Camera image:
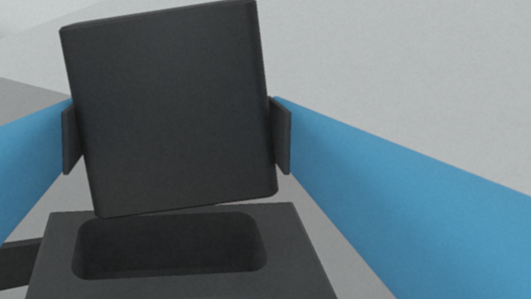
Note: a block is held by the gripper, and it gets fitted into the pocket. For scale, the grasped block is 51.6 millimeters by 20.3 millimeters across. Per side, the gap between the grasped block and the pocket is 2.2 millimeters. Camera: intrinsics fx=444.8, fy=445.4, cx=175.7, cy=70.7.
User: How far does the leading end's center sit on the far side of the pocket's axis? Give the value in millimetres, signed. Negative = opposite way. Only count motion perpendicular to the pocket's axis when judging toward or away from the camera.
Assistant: 2.9
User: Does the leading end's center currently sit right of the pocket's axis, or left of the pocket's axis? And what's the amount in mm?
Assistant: 5.0 mm right
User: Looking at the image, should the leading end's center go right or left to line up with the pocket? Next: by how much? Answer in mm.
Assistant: 5.0 mm left
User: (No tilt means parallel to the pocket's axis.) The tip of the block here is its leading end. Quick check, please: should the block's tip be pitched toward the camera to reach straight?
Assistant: No
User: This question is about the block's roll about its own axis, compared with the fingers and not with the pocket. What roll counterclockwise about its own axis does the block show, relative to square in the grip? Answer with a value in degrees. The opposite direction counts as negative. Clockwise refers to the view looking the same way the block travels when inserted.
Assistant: -1
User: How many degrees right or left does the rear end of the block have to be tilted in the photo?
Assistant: 9° right.
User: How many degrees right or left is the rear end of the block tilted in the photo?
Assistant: 9° left.
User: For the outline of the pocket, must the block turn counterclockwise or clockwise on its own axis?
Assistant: counterclockwise
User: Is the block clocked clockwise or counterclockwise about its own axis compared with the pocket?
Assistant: clockwise
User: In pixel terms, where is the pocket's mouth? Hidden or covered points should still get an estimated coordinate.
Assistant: (169, 242)
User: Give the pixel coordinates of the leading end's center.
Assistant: (186, 193)
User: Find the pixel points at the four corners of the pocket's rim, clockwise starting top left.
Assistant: (80, 218), (252, 210), (272, 270), (67, 281)
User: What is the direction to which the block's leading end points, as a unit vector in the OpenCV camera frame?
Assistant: [0.15, 0.97, 0.17]
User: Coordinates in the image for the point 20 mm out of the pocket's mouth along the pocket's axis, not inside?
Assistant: (168, 187)
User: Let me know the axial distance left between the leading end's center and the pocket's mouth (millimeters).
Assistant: 15.8
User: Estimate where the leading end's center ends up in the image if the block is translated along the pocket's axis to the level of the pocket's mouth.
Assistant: (185, 235)
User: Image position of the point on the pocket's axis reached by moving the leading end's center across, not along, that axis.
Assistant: (168, 199)
